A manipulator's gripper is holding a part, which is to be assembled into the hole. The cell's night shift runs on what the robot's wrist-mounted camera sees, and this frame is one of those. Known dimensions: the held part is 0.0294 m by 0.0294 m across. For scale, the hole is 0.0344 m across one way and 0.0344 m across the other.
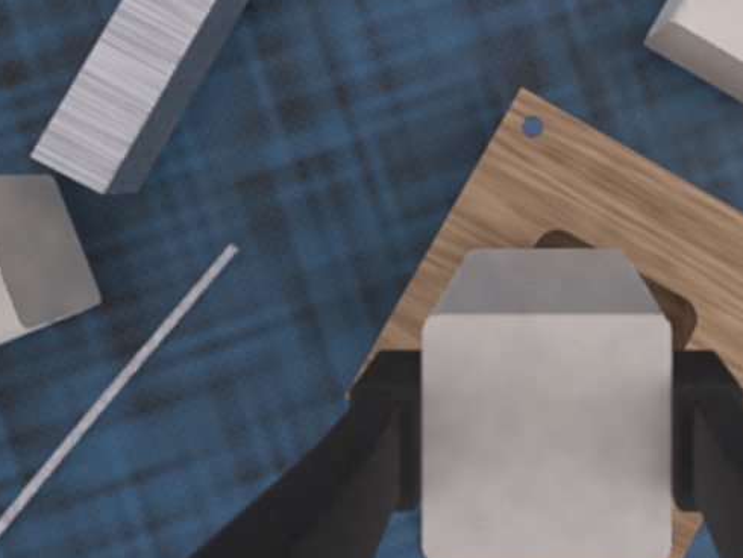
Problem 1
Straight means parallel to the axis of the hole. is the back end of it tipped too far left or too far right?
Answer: left
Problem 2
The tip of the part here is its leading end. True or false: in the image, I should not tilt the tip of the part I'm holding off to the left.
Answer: False
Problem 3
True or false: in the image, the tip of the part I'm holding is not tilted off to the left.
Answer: True
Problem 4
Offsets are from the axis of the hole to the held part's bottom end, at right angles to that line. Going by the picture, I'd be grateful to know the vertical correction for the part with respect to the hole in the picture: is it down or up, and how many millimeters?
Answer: Down, 4.1 mm
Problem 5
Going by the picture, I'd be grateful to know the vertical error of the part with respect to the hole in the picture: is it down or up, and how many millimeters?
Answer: Up, 4.1 mm
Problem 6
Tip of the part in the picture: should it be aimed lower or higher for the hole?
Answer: lower
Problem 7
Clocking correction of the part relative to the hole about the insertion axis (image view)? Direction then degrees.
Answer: CW 30 deg
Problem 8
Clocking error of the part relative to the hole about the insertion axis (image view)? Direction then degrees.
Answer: CCW 30 deg
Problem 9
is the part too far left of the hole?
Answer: yes
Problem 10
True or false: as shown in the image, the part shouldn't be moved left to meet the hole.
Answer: True
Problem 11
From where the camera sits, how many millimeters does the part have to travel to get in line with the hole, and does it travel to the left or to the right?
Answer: 7.1 mm, to the right
